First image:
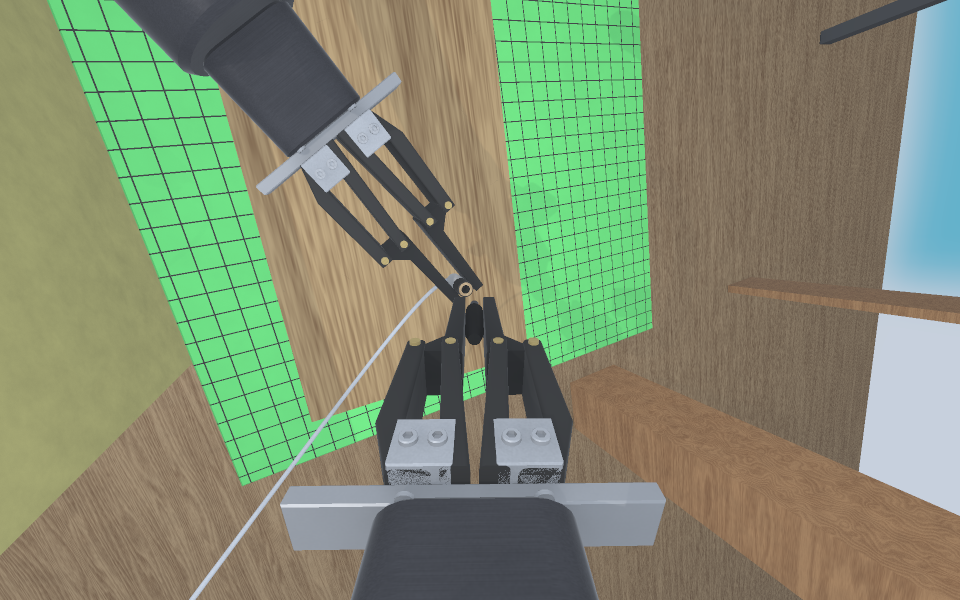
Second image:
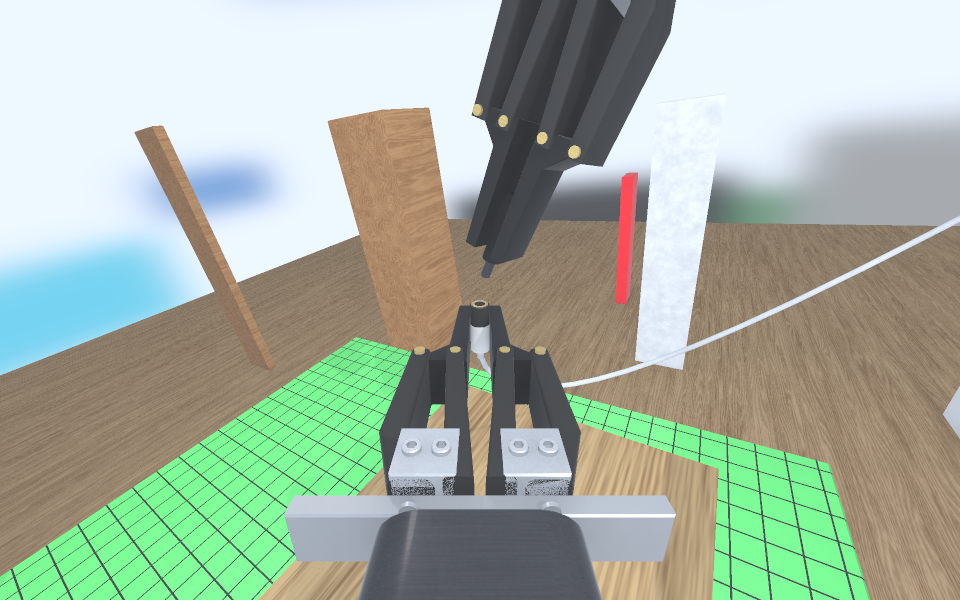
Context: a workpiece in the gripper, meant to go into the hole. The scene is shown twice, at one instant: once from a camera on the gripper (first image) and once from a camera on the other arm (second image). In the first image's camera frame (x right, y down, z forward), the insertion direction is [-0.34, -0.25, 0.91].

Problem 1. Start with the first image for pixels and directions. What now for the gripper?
Swing the workpiece's back end 19 deg right and 7 deg up in the image, pivoting on its tip. Move the workpiece 1.4 mm left and 6.5 mm up in the image. Then push it straight in.
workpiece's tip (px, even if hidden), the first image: (474, 303)
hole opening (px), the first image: (465, 289)
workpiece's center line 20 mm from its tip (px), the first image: (474, 317)
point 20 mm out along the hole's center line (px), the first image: (475, 296)
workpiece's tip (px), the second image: (484, 276)
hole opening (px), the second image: (479, 303)
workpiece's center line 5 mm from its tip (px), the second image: (487, 268)
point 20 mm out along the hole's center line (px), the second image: (479, 269)
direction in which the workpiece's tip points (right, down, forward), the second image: [-0.31, 0.81, 0.50]
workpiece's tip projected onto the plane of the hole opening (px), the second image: (485, 299)
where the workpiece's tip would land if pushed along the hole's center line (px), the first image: (467, 298)
